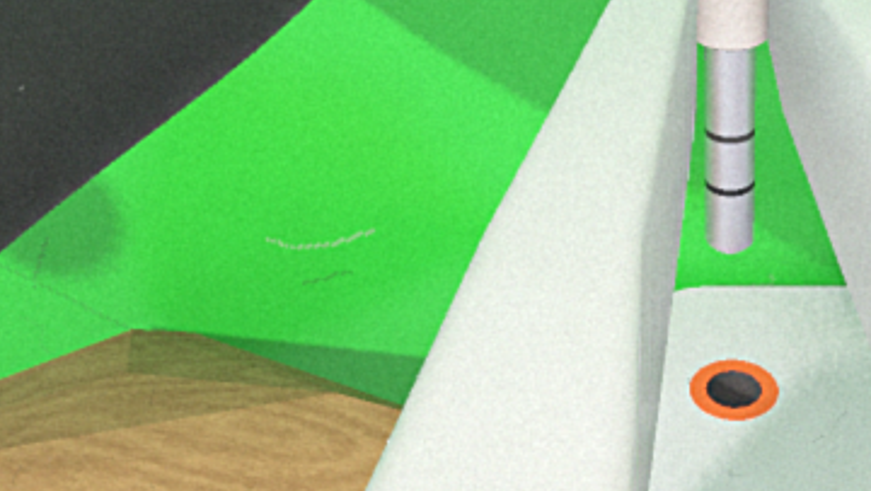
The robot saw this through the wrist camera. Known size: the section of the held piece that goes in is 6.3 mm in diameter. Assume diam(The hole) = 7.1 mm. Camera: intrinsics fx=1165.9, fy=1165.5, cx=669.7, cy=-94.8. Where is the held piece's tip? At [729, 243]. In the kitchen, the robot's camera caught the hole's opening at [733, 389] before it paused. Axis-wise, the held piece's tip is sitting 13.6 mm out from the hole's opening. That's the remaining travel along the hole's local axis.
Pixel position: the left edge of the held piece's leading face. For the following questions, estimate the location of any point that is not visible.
[712, 243]

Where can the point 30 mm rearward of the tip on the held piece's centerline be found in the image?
[730, 33]

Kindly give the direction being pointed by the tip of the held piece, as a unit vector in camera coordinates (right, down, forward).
[0.01, 0.95, 0.31]

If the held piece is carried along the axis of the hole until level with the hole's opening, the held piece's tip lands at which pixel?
[728, 332]

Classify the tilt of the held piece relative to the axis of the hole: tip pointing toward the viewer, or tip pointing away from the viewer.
Away

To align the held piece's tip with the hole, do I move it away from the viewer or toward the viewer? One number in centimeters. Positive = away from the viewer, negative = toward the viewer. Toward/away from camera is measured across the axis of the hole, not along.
-1.12

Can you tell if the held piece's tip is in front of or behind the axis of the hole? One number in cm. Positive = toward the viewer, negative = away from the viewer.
-1.12

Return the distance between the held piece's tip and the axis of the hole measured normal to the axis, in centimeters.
1.12 cm
